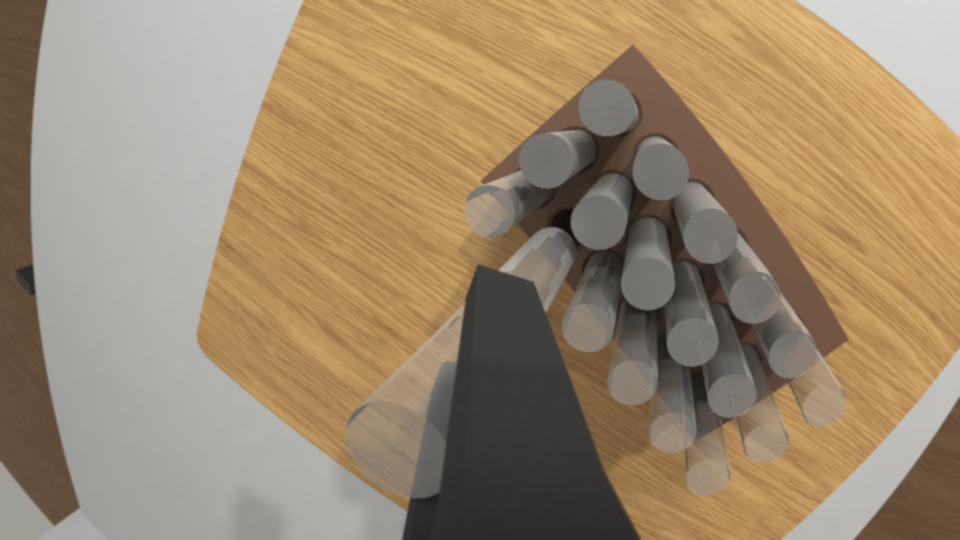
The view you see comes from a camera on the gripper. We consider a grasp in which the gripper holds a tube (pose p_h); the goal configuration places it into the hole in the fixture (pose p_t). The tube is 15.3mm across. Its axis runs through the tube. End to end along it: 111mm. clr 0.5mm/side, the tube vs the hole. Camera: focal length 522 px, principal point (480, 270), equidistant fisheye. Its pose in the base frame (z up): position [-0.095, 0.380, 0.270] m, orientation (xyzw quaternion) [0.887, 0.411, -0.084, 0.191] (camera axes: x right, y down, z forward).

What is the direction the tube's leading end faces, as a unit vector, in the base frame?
[0.00, 0.00, -1.00]
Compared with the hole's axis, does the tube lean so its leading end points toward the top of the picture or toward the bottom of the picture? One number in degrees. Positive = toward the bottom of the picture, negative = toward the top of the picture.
0
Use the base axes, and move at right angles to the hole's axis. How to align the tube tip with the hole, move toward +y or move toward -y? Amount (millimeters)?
1.7 mm -y
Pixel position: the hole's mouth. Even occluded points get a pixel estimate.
(569, 229)
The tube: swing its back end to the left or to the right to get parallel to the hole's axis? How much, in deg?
0 degrees
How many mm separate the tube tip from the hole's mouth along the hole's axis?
Unclear from nearly end-on: about 34 to 56 mm. A look from the side would help.
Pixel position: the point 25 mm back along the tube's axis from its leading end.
(536, 271)
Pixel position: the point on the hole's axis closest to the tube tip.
(550, 255)
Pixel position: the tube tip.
(552, 250)
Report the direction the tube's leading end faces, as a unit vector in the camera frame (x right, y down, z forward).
[0.31, -0.27, 0.91]
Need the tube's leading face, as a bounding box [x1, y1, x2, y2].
[531, 229, 573, 271]
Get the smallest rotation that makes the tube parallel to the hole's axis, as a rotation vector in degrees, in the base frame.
[0, 0, 0]
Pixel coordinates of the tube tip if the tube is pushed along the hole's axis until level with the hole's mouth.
(571, 224)
